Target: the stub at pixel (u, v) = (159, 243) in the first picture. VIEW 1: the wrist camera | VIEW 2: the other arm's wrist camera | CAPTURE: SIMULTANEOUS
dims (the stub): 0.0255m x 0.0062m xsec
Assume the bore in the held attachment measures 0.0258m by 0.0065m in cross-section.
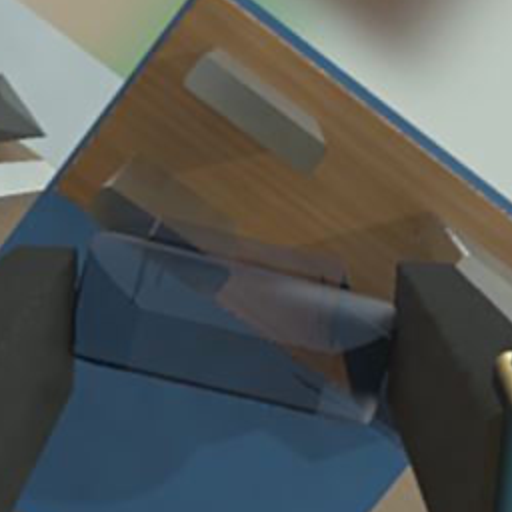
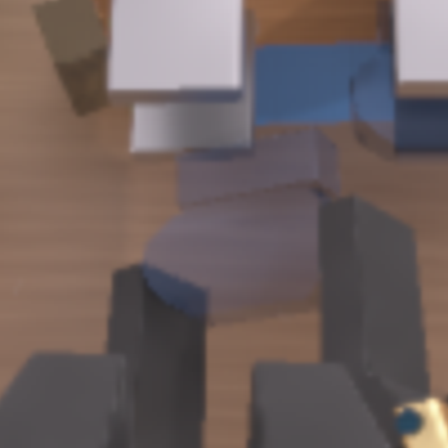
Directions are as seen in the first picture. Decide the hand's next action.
Turn the held attachment 22° clockwise, as seen from its back end. Shift the held attachment 15 mm left and 1 mm closer to the camera. Then push it straight on.
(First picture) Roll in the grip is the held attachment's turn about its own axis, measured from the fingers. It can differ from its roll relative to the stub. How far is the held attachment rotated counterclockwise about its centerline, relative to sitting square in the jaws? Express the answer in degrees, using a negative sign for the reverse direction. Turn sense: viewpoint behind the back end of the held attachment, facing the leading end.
-11
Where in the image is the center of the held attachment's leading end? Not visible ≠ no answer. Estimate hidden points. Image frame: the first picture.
(245, 272)
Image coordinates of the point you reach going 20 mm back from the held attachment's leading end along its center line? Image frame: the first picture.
(237, 318)
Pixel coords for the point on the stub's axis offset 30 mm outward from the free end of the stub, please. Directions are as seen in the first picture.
(129, 305)
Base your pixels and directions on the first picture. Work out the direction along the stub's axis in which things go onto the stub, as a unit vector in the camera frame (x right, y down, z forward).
[-0.09, -0.15, 0.98]
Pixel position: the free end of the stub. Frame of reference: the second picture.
(193, 155)
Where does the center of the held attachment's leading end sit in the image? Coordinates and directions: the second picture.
(258, 150)
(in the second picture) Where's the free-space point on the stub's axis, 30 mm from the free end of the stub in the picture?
(189, 291)
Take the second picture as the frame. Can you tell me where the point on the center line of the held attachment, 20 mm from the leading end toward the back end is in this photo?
(257, 243)
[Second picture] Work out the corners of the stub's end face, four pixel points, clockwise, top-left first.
(129, 150), (253, 146), (256, 159), (135, 163)
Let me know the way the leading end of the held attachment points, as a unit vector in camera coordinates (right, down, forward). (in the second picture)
[-0.02, -0.93, 0.37]
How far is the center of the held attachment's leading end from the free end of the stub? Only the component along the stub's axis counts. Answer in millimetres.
2 mm
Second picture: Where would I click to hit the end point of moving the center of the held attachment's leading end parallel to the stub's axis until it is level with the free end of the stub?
(258, 142)
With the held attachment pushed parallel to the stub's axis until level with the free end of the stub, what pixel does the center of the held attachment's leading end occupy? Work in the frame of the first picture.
(245, 268)
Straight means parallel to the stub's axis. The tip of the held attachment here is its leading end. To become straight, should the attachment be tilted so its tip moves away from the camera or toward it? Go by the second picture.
It should be tilted so its tip moves away from the camera.
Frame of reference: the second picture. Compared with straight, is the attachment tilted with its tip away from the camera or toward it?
It's tilted with its tip toward the camera.
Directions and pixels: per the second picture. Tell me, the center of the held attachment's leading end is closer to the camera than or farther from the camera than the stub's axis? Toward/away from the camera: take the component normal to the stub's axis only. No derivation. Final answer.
Closer
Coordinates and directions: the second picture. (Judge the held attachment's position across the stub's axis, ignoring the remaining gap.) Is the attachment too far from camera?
No
